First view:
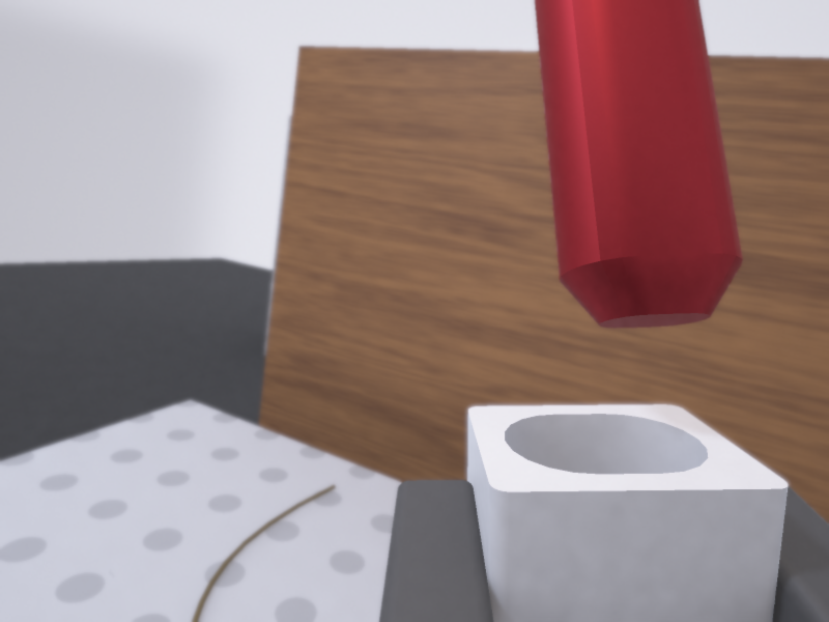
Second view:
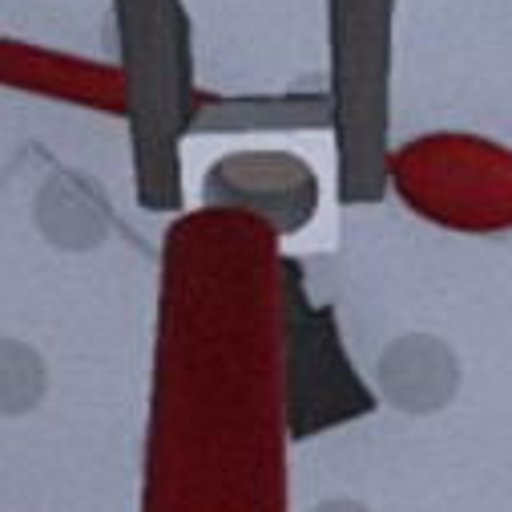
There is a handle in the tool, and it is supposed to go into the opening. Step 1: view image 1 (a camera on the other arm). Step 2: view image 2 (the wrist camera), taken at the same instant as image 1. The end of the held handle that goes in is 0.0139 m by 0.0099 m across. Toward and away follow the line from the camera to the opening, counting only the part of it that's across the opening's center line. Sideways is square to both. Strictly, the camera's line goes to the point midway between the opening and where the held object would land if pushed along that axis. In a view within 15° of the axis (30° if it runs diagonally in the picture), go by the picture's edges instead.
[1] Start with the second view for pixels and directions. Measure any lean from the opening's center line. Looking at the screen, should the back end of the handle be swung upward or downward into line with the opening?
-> upward
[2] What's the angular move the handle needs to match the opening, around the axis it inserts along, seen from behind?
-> 2 degrees counterclockwise
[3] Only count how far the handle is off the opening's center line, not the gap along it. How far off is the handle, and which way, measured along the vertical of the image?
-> 2.3 mm toward the bottom
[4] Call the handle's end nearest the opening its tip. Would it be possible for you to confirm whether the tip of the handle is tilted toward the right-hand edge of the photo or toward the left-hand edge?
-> It is tilted toward the left-hand edge.
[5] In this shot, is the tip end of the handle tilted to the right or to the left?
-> It's tilted to the left.
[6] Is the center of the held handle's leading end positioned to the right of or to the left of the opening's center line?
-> Left
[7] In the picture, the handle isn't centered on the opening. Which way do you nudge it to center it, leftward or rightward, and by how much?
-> Rightward, 4.3 mm
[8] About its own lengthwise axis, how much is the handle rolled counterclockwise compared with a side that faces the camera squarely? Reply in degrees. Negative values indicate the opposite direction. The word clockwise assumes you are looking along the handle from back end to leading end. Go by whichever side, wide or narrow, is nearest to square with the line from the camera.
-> +3
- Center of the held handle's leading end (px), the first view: (653, 321)
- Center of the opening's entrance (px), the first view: (601, 440)
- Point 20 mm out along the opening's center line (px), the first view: (615, 178)
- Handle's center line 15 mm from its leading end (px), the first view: (631, 149)
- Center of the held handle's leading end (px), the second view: (221, 226)
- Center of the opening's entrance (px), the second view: (260, 194)
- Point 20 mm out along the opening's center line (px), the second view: (254, 225)
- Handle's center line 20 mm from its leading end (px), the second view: (219, 326)
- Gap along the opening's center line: 0.90 cm
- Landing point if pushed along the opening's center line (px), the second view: (226, 212)
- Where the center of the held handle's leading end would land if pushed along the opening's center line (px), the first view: (646, 428)
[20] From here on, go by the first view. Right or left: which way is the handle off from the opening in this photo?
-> It's off to the right.
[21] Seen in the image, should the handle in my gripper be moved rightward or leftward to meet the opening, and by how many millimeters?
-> Leftward, 3.2 mm
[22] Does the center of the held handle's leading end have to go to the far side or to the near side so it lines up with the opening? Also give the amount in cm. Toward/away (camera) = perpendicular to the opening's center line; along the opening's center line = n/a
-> 0.37 cm to the near side
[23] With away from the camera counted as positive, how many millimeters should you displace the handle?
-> -3.7 mm
